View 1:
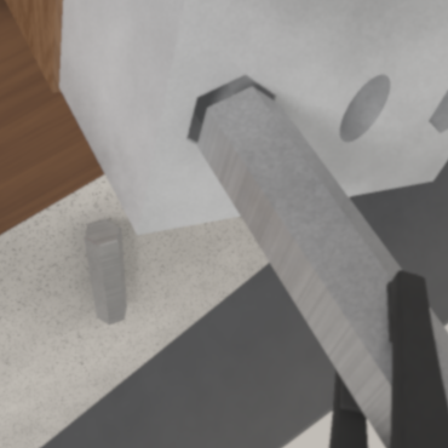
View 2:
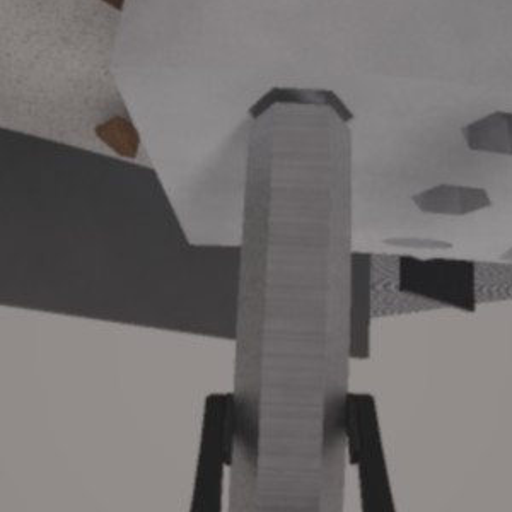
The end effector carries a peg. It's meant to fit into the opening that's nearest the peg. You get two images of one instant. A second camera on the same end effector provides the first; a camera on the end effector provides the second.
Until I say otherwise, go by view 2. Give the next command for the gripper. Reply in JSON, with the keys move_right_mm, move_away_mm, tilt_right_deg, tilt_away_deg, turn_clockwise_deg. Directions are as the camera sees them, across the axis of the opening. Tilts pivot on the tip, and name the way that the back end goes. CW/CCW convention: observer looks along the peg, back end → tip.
{"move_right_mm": -0.1, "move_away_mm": -0.5, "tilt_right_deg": 0, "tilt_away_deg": 0, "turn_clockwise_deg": 0}
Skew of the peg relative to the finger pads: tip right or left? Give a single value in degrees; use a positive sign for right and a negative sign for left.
2
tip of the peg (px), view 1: [237, 122]
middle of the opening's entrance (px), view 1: [232, 117]
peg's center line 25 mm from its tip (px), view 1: [281, 187]
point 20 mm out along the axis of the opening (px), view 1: [267, 168]
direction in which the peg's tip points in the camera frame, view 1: [-0.53, -0.76, 0.37]
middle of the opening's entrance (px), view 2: [300, 114]
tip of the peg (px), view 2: [300, 122]
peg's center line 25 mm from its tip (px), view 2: [297, 214]
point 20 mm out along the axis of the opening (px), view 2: [297, 185]
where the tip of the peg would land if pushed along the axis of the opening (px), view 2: [300, 115]
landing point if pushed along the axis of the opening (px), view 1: [233, 116]
